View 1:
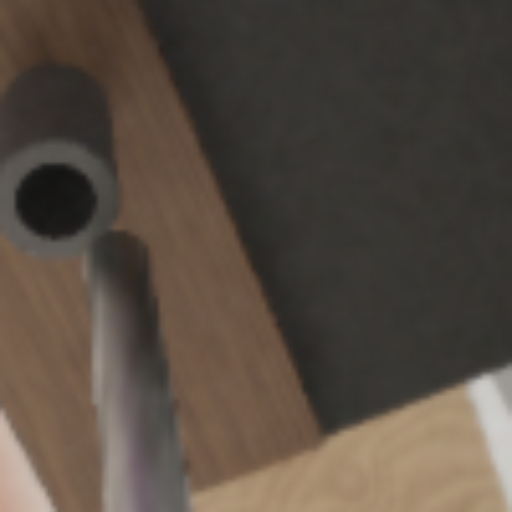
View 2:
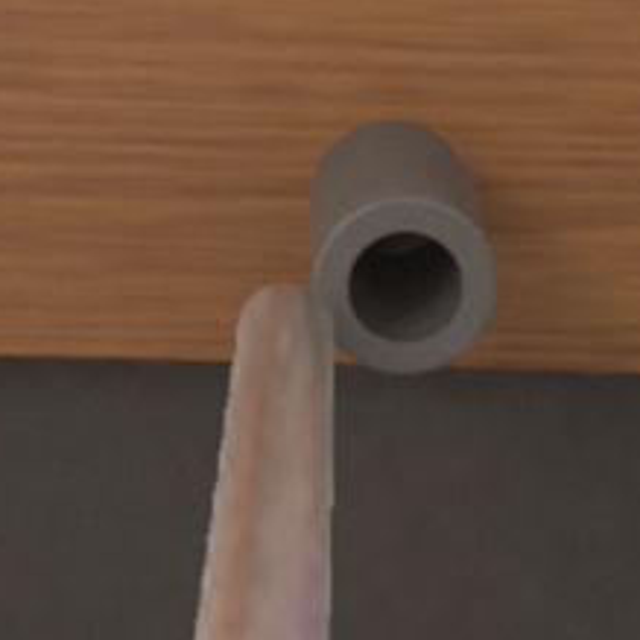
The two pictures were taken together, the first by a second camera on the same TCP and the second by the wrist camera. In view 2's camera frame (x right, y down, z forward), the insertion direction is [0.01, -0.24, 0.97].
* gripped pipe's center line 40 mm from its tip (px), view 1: (142, 454)
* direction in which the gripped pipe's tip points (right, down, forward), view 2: [0.03, -0.24, 0.97]
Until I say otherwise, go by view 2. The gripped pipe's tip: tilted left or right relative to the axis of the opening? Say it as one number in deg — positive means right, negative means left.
1
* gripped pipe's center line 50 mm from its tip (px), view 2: (267, 575)
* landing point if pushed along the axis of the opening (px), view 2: (286, 327)
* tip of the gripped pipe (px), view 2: (286, 328)
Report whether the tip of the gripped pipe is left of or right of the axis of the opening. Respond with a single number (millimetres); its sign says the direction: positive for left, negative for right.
9
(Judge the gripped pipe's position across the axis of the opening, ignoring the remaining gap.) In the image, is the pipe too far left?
Yes
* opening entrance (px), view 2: (405, 287)
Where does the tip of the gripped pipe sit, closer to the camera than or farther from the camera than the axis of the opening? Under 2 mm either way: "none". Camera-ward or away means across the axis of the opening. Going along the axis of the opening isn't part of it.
farther
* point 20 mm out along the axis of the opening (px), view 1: (56, 278)
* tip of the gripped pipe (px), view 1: (117, 260)
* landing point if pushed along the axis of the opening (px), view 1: (117, 259)
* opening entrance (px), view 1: (55, 201)
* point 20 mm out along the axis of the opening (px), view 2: (417, 364)
